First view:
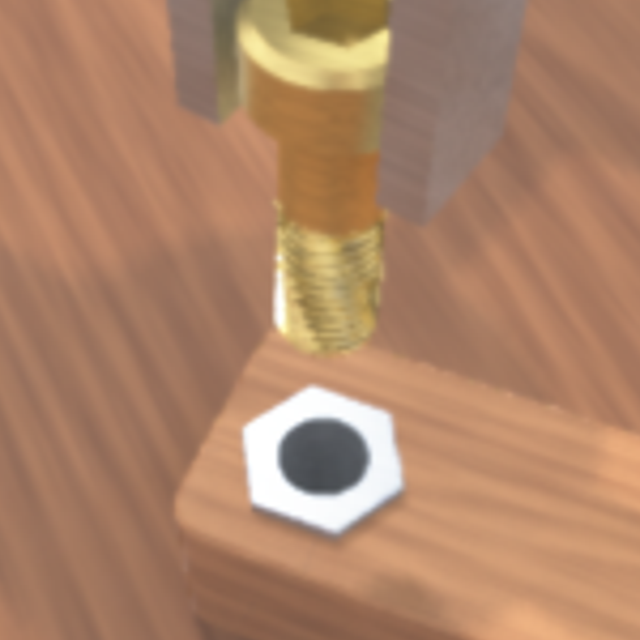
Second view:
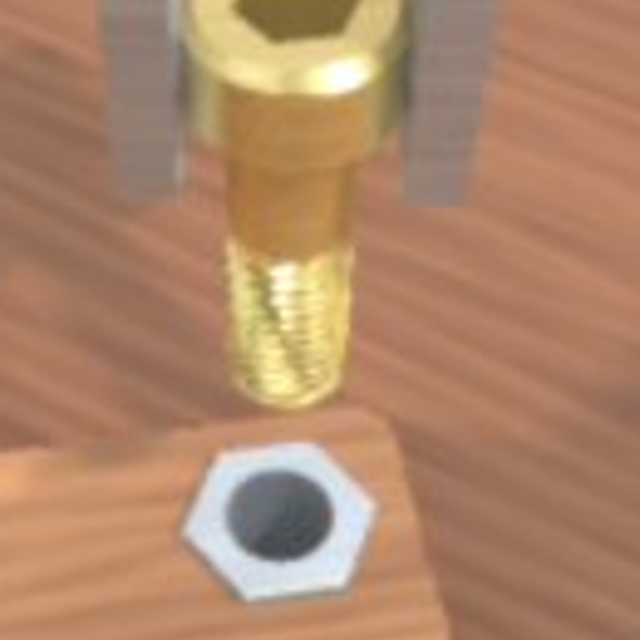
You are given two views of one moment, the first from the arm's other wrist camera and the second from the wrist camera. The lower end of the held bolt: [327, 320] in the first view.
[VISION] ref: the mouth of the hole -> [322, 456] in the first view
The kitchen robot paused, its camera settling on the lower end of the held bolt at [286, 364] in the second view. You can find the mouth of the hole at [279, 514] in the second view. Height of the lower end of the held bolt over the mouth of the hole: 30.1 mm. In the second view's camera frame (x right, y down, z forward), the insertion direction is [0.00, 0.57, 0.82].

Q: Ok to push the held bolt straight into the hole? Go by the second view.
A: Yes. It's lined up and straight, so push it straight in.

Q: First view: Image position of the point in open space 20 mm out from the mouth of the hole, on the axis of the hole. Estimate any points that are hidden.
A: [325, 372]

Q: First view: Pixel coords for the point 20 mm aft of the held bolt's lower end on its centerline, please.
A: [331, 205]

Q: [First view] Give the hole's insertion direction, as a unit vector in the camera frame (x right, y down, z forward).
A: [0.00, 0.57, 0.82]

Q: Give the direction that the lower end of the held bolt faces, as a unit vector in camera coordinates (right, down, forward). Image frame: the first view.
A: [0.00, 0.57, 0.82]

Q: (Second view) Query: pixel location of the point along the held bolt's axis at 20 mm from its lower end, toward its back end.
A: [290, 230]

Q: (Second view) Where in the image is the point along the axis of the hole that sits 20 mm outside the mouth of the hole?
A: [282, 417]

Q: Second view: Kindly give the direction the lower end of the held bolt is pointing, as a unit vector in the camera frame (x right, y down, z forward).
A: [0.01, 0.58, 0.82]

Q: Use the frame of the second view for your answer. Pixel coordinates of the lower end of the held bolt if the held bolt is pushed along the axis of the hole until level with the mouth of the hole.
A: [281, 517]

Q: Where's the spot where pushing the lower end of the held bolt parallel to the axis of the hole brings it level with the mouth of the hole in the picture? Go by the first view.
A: [323, 453]

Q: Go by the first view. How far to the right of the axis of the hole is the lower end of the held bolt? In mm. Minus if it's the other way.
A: 0

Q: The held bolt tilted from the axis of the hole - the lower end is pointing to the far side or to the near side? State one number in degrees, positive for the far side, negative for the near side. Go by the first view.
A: 0
